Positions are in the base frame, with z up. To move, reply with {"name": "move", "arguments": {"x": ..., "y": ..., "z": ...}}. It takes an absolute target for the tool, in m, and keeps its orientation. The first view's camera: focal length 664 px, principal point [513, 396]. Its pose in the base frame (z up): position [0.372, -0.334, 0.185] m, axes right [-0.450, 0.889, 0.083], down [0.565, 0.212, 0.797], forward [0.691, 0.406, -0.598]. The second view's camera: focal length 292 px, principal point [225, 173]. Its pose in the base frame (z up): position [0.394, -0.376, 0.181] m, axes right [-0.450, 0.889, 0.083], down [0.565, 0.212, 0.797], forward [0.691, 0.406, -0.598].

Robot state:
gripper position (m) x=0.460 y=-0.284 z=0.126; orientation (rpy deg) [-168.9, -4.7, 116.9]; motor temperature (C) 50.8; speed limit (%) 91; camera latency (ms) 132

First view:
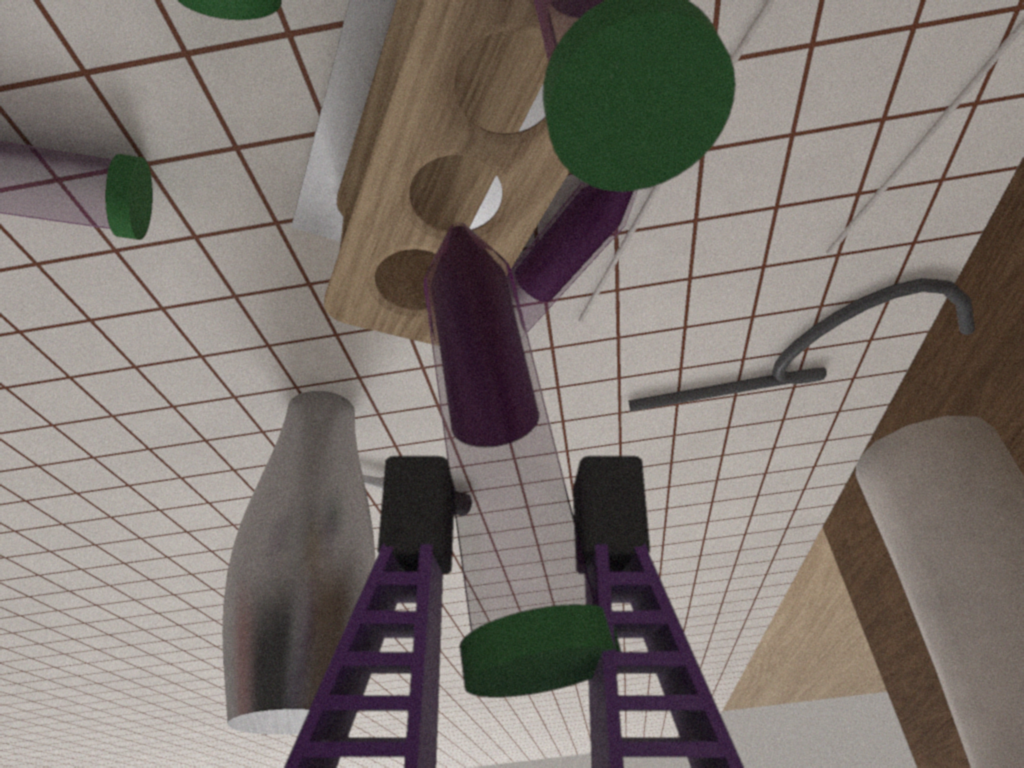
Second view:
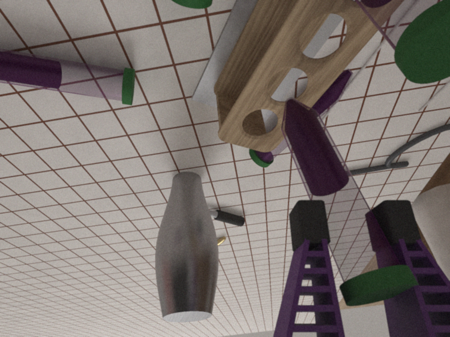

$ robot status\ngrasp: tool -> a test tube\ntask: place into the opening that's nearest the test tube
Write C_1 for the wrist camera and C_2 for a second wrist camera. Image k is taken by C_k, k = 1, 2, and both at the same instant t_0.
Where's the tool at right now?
x=0.460 y=-0.284 z=0.126

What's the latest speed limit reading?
91%
